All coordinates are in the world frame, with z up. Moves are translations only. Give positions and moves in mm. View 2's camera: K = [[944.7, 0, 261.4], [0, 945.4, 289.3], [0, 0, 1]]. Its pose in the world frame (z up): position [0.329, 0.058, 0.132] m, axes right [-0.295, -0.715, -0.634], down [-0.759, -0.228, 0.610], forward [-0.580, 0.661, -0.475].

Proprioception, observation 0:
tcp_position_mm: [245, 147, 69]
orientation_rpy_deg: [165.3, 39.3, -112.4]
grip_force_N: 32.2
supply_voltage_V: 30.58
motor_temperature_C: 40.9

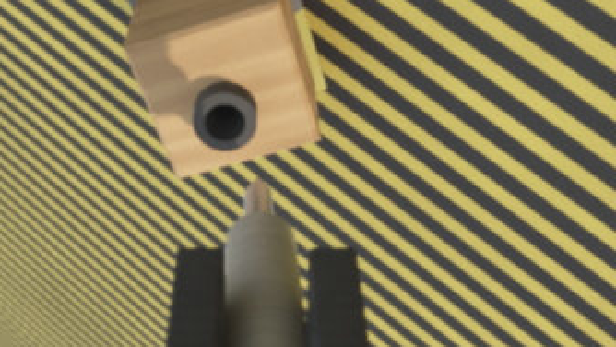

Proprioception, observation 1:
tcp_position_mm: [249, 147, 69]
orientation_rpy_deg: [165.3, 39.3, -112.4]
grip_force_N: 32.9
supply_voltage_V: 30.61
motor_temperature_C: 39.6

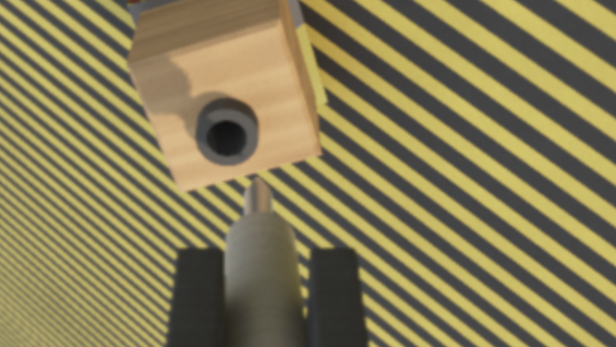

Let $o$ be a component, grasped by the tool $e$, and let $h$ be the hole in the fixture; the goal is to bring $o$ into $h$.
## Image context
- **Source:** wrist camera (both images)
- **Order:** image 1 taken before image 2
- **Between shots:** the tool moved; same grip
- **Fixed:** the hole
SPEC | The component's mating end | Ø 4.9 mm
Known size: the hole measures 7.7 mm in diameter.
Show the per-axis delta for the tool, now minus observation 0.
[4, 0, 0]

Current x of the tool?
249 mm
